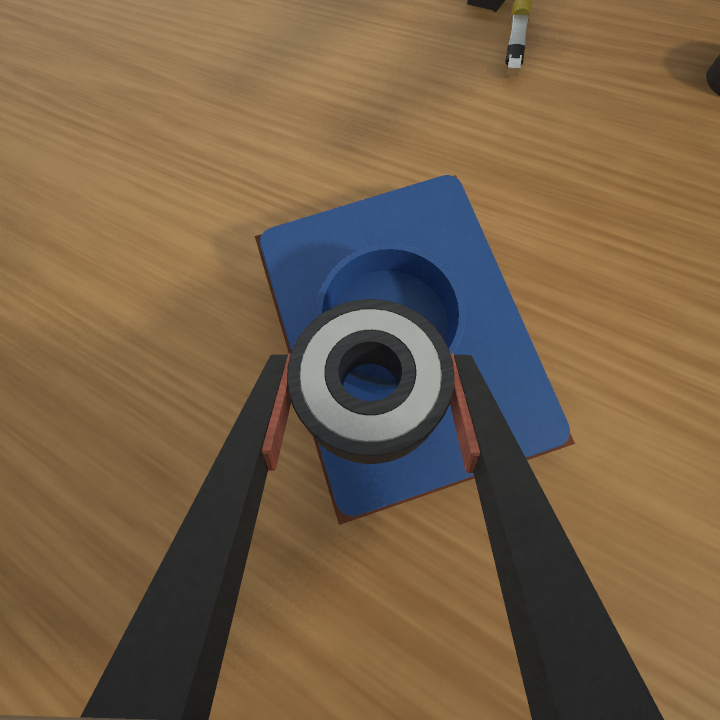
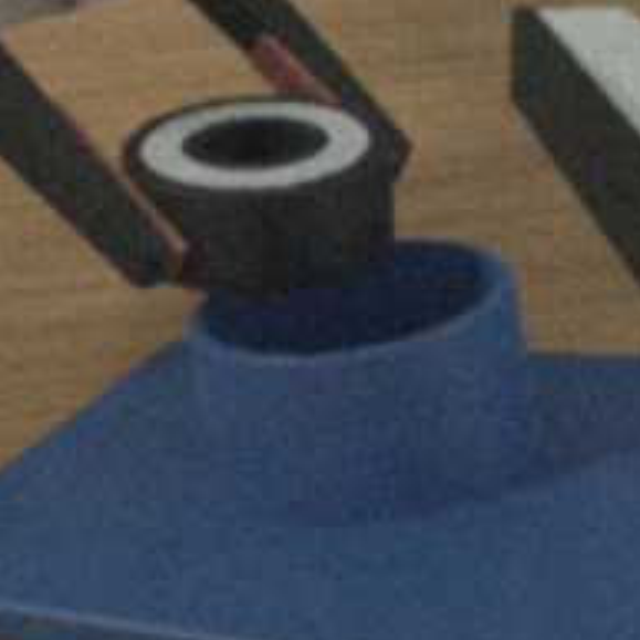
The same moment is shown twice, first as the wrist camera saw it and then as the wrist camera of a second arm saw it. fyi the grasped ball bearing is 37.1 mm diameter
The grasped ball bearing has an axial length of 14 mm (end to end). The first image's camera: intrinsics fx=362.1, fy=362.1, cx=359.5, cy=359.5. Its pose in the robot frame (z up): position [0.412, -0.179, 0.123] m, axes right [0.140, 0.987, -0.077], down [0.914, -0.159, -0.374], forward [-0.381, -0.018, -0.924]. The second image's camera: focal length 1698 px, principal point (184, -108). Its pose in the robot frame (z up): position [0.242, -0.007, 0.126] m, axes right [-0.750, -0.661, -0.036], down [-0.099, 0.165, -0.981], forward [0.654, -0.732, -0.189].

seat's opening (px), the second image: (348, 294)
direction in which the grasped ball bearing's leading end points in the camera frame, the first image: [0.03, 0.38, 0.92]
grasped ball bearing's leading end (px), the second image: (261, 234)
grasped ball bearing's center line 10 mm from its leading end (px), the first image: (370, 375)
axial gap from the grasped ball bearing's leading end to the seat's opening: 3 mm
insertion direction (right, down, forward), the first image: [0.02, 0.21, 0.98]
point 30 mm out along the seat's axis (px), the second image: (305, 64)
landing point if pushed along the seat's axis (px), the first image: (370, 390)
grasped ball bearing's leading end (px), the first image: (370, 389)

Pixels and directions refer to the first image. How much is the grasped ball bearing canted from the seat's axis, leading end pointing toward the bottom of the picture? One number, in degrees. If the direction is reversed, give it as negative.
10.2

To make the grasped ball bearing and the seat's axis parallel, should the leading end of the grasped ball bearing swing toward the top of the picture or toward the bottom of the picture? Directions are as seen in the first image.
up

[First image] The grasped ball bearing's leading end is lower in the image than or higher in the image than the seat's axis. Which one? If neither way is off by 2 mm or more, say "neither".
lower
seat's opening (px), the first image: (390, 311)
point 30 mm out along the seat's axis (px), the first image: (399, 259)
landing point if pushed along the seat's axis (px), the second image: (265, 257)

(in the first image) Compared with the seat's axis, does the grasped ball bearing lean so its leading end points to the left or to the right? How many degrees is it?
0.2 degrees right

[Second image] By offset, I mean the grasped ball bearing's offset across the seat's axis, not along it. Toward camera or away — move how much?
21 mm toward the camera.

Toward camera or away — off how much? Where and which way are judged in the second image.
21 mm away from the camera.
